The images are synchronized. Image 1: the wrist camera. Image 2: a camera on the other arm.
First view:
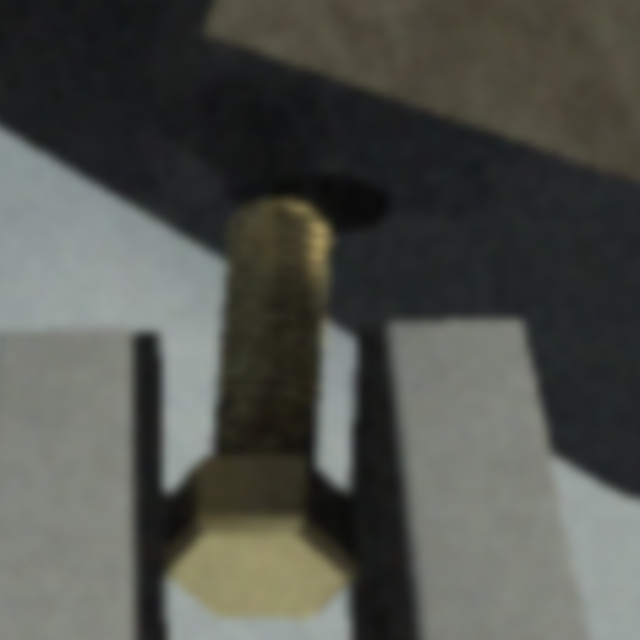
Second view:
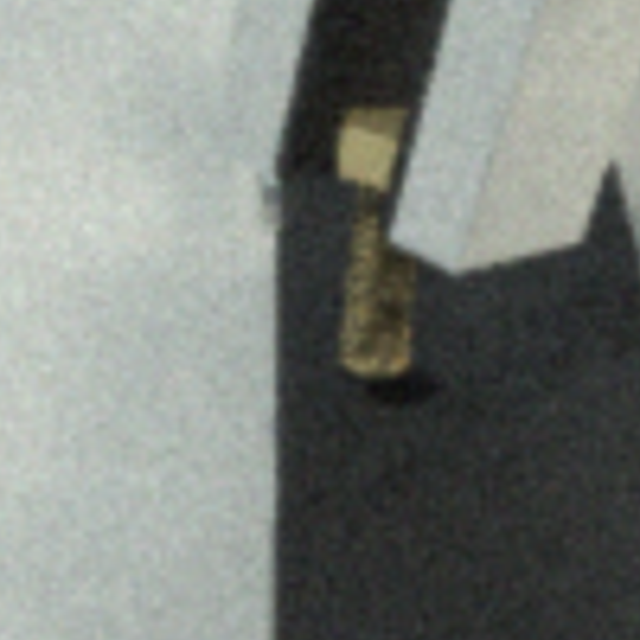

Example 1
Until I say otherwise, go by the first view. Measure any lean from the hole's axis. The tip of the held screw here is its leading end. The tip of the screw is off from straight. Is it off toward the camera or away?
away
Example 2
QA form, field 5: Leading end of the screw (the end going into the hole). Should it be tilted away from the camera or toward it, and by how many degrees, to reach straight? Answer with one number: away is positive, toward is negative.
-10°
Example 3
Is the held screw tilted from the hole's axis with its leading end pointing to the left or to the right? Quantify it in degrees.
Right, 1°
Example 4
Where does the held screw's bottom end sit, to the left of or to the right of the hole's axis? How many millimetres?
Left, 3 mm
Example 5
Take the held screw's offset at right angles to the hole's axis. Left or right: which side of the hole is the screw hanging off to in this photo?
left
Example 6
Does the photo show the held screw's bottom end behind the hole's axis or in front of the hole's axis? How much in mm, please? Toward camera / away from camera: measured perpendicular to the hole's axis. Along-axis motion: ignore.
0 mm
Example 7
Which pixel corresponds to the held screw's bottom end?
(279, 229)
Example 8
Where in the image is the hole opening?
(328, 204)
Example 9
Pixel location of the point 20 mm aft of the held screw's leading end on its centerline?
(259, 537)
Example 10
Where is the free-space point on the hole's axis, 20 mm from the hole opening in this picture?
(318, 538)
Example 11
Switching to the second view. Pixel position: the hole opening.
(399, 386)
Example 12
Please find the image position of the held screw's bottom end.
(372, 363)
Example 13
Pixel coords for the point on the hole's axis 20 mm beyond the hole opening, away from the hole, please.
(404, 185)
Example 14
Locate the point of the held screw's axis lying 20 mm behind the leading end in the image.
(396, 150)
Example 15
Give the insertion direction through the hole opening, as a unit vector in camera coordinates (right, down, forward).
[-0.08, 0.81, 0.57]
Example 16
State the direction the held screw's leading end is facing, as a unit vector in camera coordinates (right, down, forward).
[-0.16, 0.88, 0.44]
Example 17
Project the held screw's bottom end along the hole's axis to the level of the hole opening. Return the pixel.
(372, 377)
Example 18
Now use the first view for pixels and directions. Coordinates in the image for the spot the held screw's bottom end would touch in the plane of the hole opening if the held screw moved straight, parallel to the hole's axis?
(280, 205)
